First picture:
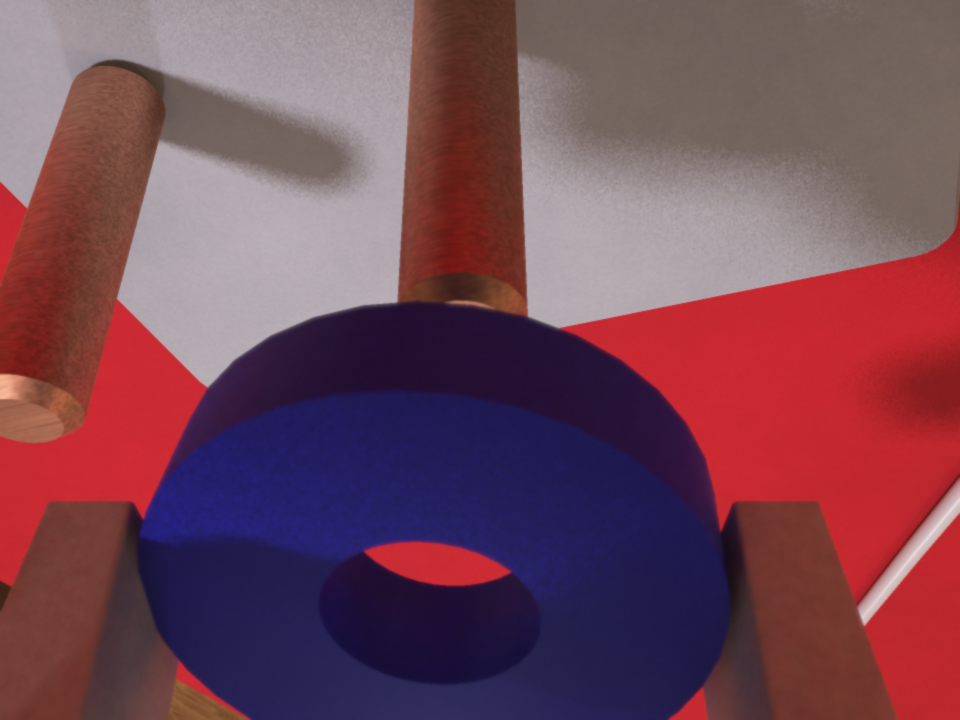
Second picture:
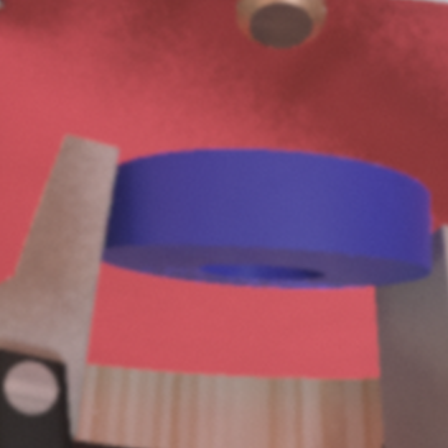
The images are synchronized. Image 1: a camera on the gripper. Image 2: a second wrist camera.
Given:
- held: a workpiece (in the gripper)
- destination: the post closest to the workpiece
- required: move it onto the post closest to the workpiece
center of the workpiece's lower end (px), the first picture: (443, 519)
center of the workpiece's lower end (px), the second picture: (265, 198)
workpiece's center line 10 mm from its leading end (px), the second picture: (262, 272)
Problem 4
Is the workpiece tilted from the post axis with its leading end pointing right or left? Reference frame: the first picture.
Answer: right
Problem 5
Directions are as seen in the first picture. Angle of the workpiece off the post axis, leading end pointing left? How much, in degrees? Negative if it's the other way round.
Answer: -5
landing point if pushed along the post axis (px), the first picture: (448, 282)
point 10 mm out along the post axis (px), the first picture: (461, 411)
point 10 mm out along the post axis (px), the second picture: (280, 75)
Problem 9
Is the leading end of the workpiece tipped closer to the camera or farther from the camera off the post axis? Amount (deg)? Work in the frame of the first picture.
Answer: 17 degrees farther
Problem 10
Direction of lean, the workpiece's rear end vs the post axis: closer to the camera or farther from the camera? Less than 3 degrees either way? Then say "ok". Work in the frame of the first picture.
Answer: closer
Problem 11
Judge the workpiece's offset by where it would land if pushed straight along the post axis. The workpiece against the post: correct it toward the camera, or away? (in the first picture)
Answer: away
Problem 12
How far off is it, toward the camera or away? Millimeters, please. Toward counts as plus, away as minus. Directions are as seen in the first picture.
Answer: +7.6 mm
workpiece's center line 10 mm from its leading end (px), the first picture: (429, 617)
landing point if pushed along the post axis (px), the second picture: (268, 60)
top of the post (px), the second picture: (280, 26)
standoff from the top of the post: 25.5 mm
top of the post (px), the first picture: (462, 330)
